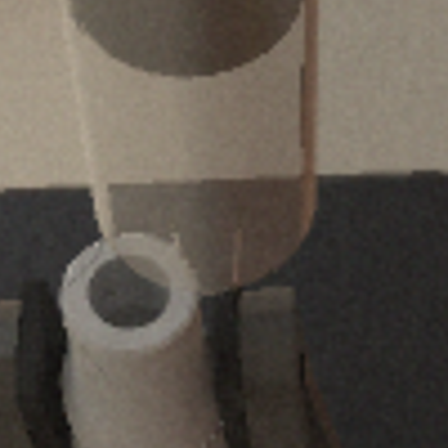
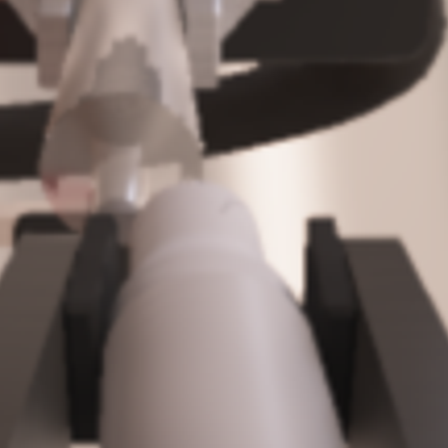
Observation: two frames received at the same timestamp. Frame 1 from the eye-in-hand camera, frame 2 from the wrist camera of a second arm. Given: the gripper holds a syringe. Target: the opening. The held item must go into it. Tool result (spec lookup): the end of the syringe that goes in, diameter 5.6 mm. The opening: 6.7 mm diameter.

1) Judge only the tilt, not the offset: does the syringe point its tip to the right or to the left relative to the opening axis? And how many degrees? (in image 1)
0°
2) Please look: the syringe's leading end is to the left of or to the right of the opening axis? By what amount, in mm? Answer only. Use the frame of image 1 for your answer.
right, 6.6 mm
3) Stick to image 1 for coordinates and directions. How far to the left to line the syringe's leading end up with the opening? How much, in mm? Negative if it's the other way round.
6.6
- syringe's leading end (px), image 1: (210, 270)
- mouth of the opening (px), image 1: (129, 291)
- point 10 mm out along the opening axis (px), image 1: (120, 230)
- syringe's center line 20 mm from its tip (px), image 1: (200, 136)
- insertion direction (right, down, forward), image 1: [0.09, 0.53, 0.84]
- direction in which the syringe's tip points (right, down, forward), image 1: [0.09, 0.53, 0.84]
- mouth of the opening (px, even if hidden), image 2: (194, 238)
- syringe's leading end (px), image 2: (119, 221)
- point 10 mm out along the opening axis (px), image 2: (189, 192)
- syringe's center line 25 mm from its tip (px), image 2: (123, 127)
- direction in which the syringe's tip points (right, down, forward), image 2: [0.07, 0.19, -0.98]
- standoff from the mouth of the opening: 2.7 mm
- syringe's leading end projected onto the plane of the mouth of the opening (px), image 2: (118, 234)
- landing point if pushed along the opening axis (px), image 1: (211, 285)
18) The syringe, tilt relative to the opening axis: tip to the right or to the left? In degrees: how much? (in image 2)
0°
